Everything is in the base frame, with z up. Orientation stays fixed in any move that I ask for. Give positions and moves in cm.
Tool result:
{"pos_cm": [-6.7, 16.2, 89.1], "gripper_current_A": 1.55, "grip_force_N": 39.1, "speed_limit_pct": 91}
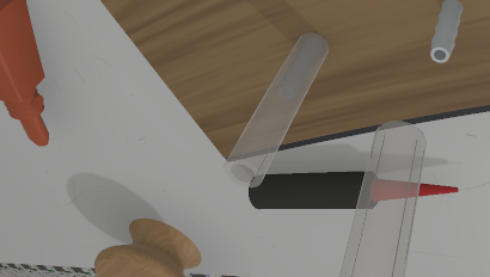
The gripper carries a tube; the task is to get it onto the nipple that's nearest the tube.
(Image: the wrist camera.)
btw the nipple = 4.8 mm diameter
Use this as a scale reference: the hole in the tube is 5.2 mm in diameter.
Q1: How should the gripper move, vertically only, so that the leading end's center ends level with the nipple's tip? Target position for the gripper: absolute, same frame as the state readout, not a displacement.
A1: [-6.7, 16.2, 86.1]
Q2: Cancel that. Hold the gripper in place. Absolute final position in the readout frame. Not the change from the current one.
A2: [-6.7, 16.2, 89.1]
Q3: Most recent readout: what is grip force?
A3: 39.1 N
